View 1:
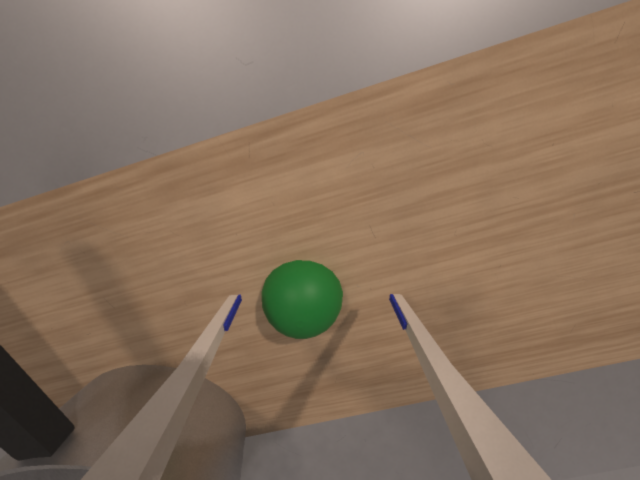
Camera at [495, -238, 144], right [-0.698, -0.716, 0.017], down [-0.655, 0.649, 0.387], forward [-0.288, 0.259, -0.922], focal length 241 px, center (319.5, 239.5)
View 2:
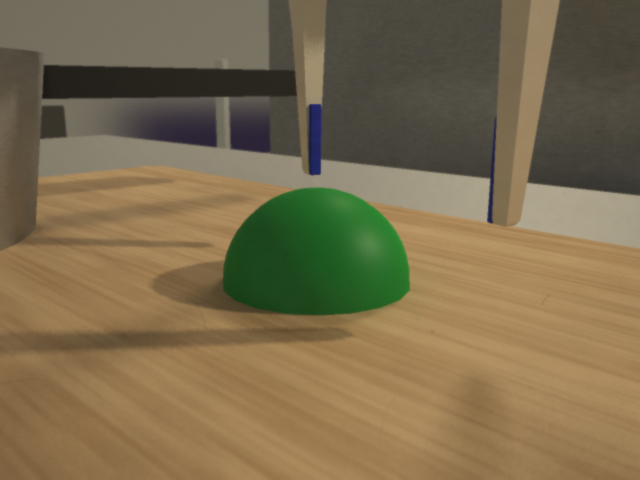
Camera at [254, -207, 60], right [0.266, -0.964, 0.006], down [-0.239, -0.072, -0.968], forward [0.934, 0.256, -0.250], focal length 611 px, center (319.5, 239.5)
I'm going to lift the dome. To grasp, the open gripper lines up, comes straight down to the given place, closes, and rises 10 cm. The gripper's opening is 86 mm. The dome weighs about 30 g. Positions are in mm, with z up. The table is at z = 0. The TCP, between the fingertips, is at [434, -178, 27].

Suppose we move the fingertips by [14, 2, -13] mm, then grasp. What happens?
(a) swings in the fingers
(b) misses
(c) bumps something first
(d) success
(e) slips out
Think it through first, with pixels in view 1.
Open fingertips: [226, 273] and [366, 272]
Their height above the table: 14 mm
Way in: clear.
Between the pads: nothing. They close 1 mm to the side of it.
Answer: b

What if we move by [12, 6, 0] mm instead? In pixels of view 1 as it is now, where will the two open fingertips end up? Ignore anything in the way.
[217, 291] and [367, 290]

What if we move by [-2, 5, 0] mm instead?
[239, 304] and [385, 303]
